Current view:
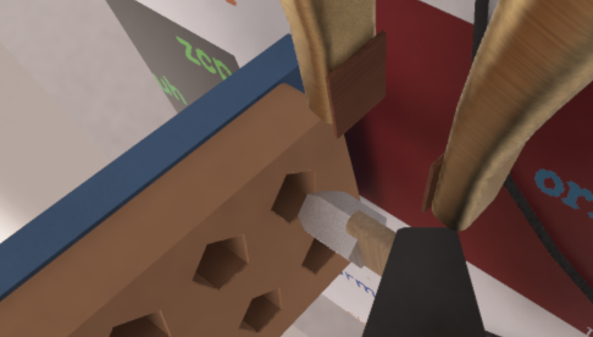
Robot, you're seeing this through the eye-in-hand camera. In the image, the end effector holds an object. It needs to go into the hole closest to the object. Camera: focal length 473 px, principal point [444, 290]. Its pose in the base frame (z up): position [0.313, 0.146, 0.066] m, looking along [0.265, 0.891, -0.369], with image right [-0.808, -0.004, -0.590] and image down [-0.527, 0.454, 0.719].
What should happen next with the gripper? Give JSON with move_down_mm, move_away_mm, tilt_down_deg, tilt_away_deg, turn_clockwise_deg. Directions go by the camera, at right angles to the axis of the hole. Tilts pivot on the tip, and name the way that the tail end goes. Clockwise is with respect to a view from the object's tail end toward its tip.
{"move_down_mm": 0.0, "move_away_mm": 0.0, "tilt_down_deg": 0, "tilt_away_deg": 0, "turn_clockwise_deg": 0}
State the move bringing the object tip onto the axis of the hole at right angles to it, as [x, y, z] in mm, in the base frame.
[0.0, 0.0, 0.0]
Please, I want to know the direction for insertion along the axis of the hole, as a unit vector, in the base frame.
[1.00, 0.01, 0.00]
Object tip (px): [312, 206]
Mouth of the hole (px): [296, 196]
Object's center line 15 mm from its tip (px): [361, 238]
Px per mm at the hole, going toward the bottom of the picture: 4.2
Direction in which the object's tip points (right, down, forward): [-0.81, -0.52, 0.27]
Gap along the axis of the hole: 5 mm
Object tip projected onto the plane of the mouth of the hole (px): [296, 196]
